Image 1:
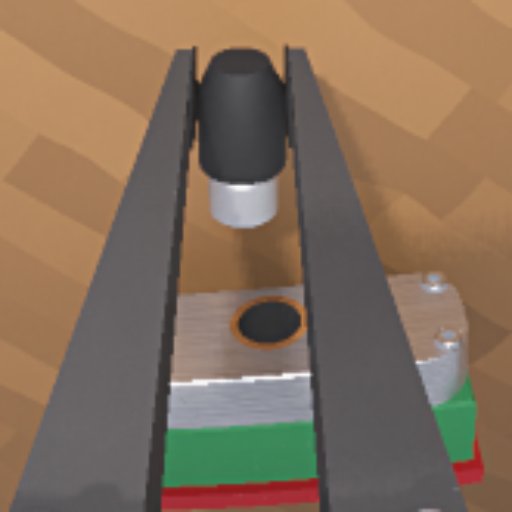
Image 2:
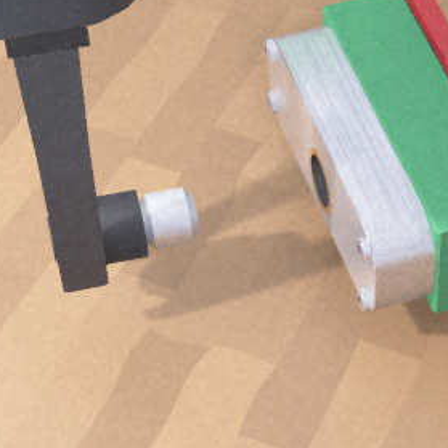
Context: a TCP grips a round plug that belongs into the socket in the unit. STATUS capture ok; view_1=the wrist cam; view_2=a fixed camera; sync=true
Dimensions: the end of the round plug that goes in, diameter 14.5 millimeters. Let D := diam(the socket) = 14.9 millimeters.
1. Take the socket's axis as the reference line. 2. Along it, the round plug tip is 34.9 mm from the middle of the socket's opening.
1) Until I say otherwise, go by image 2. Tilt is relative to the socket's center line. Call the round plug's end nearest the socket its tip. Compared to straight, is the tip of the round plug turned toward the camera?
Yes

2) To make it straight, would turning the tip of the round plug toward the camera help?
No

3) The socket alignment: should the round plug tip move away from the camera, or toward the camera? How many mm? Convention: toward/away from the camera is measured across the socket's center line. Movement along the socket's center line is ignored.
away, 3.3 mm

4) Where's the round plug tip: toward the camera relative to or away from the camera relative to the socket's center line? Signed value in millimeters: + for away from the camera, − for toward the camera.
-3.3

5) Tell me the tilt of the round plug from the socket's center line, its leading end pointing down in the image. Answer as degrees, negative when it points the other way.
3.8

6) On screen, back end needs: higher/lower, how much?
Lower, 3.8°

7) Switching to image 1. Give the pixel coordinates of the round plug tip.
(243, 214)

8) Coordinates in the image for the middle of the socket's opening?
(269, 322)

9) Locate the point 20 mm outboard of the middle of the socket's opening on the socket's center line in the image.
(261, 258)

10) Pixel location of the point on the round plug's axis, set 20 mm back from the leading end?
(241, 135)

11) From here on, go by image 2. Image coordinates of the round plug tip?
(195, 213)

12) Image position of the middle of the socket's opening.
(319, 180)

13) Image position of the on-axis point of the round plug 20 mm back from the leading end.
(118, 227)

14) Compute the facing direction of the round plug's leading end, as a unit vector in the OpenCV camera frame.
[0.96, -0.19, 0.22]

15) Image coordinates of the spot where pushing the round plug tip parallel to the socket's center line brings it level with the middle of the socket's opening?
(322, 180)

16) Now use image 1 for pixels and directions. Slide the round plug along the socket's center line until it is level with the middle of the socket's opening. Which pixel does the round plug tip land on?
(260, 329)

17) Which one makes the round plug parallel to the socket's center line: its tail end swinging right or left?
left

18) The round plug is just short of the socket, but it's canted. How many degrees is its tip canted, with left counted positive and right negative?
+5.0°
